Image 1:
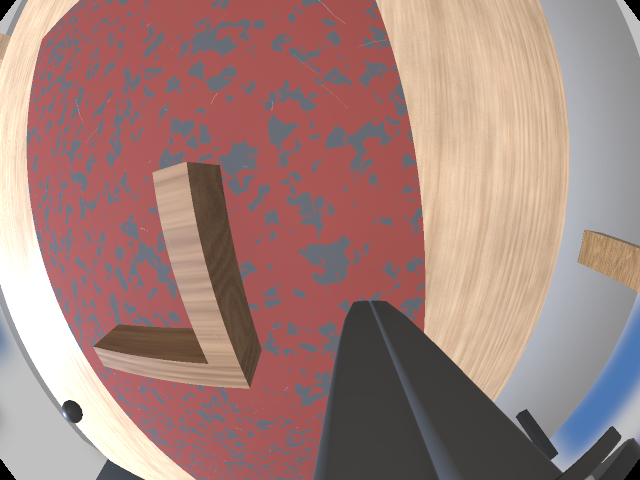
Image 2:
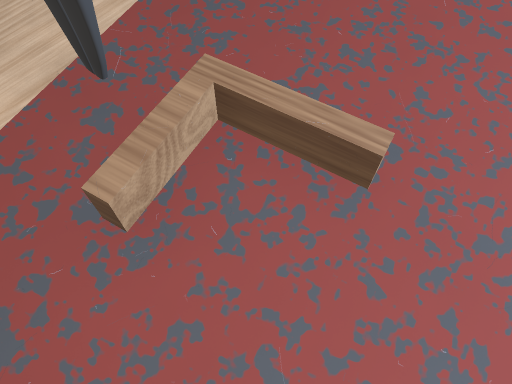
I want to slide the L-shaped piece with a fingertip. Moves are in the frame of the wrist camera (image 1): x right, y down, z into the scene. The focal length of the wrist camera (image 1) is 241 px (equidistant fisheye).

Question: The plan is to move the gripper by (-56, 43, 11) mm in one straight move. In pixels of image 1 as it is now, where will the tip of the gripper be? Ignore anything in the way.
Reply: (262, 369)

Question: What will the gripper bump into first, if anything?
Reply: The L-shaped piece

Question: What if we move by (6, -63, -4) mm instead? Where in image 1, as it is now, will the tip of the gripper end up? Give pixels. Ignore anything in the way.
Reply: (383, 168)

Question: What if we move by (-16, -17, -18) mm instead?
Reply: (339, 273)

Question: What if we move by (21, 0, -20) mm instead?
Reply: (428, 313)

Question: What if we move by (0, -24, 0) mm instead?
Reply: (370, 252)
